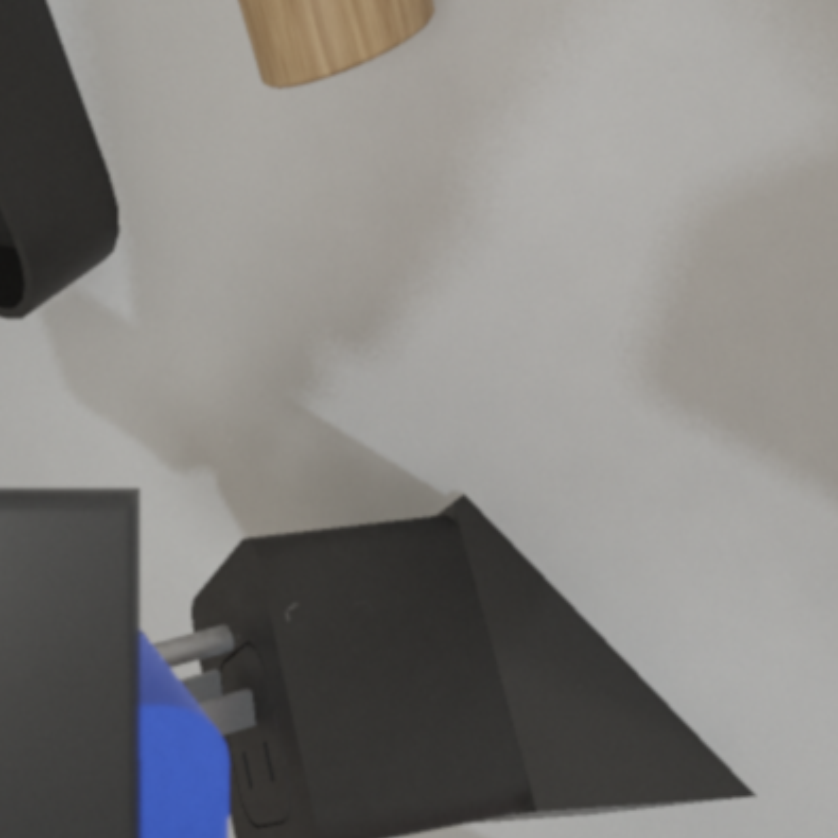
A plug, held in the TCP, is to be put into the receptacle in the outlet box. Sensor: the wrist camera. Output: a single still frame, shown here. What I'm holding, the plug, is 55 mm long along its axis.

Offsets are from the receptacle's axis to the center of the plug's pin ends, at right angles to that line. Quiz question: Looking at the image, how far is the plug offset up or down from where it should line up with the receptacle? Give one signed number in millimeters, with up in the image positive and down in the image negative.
+12.3 mm
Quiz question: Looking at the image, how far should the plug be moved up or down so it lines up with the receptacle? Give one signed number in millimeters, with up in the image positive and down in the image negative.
-12.3 mm
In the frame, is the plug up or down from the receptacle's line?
It's up from the line in the frame.
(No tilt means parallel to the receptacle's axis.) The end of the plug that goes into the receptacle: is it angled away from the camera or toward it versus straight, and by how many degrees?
Away from the camera, 5°
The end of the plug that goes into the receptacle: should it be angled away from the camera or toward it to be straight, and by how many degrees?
Toward the camera, 5°
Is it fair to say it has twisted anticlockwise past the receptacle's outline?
No
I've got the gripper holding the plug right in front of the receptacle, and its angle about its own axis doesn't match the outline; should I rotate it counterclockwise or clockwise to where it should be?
Rotate it 29° counterclockwise.
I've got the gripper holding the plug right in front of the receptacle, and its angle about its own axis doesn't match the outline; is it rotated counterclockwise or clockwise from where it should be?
It's rotated 29° clockwise from where it should be.
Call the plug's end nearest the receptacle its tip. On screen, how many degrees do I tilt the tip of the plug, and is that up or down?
7°, down
